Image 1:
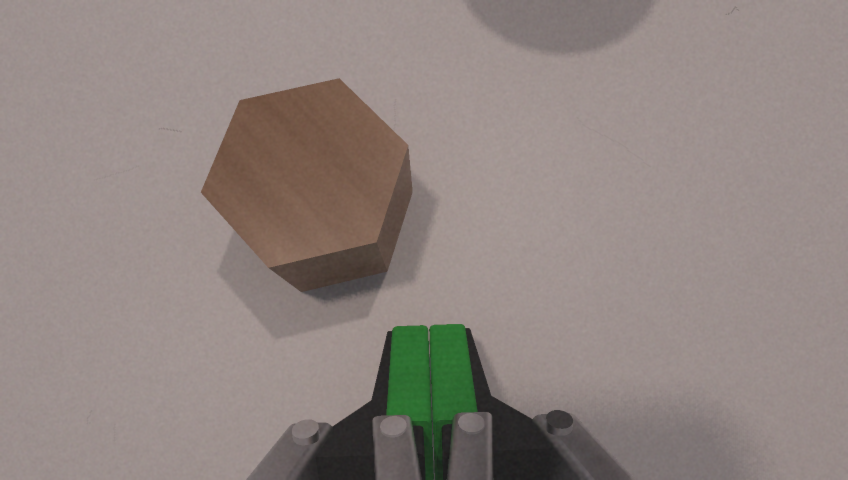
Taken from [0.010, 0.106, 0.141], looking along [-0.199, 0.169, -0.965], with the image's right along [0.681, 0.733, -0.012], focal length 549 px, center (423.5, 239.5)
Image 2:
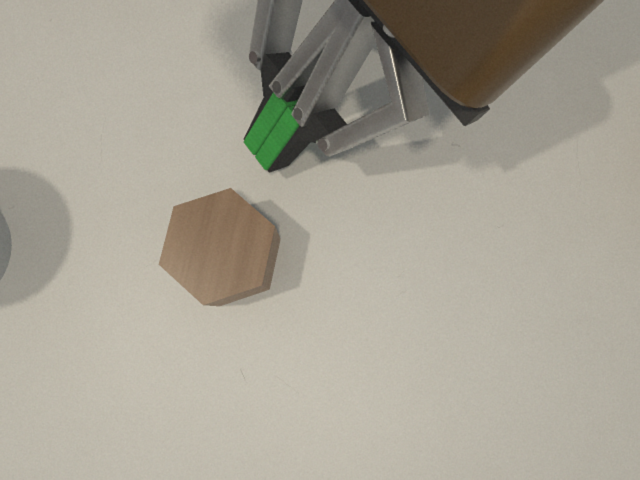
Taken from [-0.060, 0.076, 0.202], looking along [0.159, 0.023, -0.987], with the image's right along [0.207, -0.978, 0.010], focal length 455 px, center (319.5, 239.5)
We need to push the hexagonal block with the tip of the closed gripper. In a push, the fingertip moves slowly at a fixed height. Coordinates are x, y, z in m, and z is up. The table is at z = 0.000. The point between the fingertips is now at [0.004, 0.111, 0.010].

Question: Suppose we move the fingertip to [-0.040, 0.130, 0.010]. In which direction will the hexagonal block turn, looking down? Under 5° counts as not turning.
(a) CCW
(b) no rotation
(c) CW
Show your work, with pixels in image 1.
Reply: The push goes from [429, 353] to [369, 175].
In image 1, it goes mostly up.
The center of mass is at [319, 192]. Projected to the push's height, it's at [322, 198].
The push's line passes right of the center of mass.
Pushing up, right of the center of mass, turns it counterclockwise.
Answer: a

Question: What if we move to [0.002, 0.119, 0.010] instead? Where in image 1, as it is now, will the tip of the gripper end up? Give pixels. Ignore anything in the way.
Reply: [452, 325]

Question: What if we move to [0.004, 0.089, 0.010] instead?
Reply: [359, 420]
